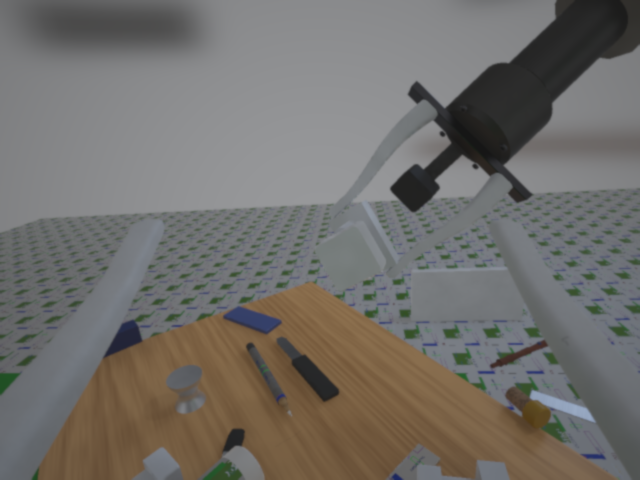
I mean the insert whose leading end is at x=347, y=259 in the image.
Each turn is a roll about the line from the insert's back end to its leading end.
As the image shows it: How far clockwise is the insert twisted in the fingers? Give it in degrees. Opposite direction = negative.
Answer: 15

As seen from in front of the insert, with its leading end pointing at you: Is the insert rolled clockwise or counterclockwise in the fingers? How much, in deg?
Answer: Clockwise, 15°

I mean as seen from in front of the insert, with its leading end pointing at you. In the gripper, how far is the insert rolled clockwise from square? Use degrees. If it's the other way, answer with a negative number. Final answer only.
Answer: 15

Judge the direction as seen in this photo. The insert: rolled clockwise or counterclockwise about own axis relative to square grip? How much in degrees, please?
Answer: Clockwise, 15°
